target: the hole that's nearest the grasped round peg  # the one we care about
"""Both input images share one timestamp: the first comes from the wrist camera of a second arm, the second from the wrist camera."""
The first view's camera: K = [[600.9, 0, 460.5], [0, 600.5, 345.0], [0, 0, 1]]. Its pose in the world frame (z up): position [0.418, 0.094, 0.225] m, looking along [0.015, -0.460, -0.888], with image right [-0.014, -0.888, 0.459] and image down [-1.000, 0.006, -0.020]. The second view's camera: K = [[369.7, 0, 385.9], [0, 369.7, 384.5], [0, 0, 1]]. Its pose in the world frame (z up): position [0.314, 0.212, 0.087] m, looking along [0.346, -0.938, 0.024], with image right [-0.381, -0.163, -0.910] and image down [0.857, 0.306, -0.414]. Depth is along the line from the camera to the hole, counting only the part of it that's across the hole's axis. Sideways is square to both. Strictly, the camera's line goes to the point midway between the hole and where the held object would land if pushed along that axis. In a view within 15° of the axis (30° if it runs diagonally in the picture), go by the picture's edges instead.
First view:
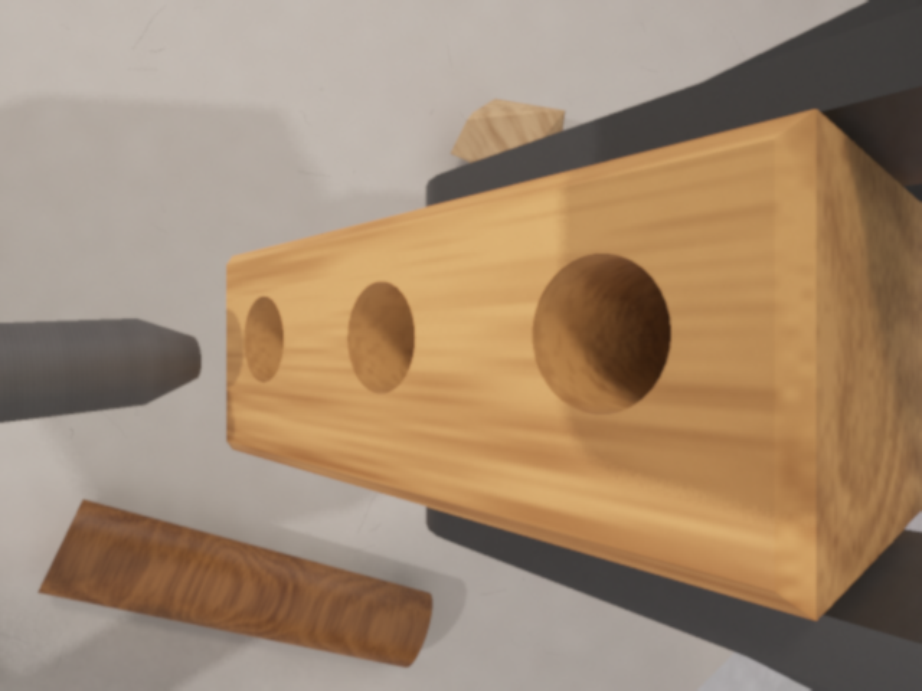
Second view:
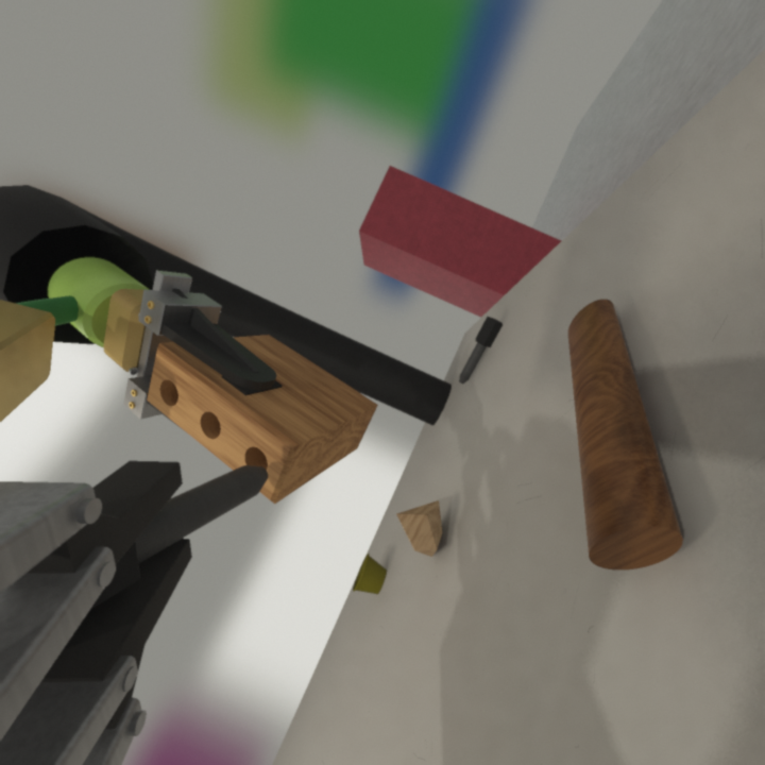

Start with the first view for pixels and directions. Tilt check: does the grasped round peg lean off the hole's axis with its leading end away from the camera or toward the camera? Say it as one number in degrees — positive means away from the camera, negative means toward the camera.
-1

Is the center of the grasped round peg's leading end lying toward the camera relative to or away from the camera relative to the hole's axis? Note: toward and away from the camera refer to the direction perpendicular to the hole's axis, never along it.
Away

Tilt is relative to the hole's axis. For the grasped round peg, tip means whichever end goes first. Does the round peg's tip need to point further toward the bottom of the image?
Yes
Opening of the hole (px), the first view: (262, 339)
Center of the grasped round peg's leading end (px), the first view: (193, 357)
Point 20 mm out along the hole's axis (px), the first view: (116, 338)
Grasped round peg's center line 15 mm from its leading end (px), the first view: (82, 366)
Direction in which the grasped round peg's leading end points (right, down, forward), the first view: [0.73, -0.07, 0.68]
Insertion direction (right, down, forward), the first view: [0.72, 0.00, 0.70]
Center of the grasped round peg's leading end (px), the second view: (261, 474)
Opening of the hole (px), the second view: (255, 461)
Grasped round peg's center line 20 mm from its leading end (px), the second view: (224, 493)
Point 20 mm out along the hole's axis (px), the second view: (218, 479)
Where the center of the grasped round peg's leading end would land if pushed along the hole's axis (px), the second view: (273, 468)
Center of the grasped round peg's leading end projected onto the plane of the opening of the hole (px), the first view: (236, 357)
